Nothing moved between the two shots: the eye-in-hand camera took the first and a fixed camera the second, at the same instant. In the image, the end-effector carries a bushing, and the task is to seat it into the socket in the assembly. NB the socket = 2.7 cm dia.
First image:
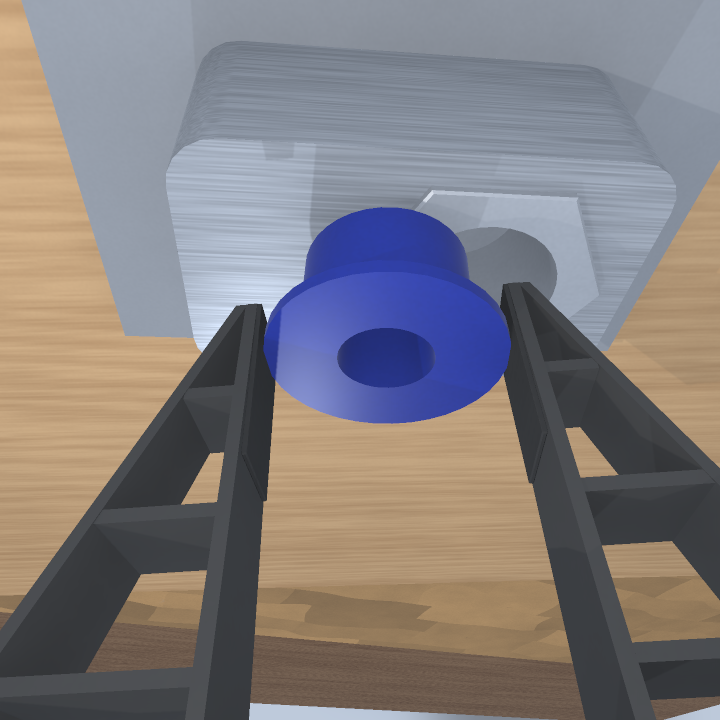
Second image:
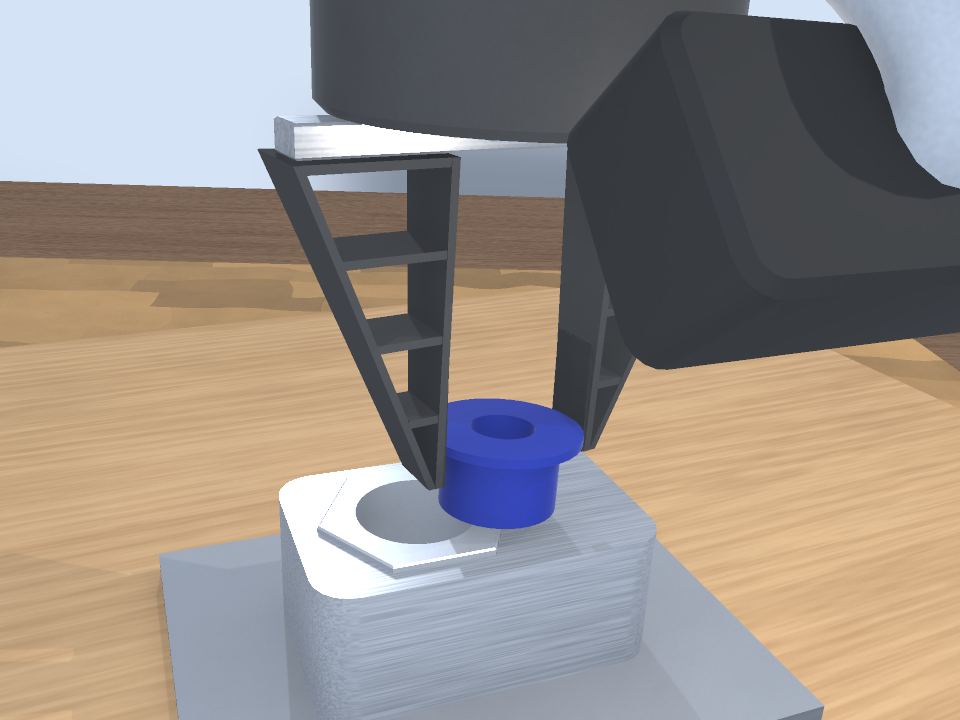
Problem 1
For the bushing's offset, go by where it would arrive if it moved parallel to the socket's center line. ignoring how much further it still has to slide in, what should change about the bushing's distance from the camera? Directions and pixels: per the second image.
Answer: make it closer
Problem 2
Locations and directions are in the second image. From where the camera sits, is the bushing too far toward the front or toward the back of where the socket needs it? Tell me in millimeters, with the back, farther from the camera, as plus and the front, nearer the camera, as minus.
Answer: +1 mm
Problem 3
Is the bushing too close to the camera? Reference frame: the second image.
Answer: No.
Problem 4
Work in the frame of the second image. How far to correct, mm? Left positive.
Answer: 18 mm
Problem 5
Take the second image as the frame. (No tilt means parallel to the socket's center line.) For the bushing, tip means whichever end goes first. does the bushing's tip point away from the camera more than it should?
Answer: no
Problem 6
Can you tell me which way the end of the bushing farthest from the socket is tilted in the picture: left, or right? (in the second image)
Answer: Right
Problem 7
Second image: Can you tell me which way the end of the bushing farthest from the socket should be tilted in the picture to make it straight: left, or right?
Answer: Left
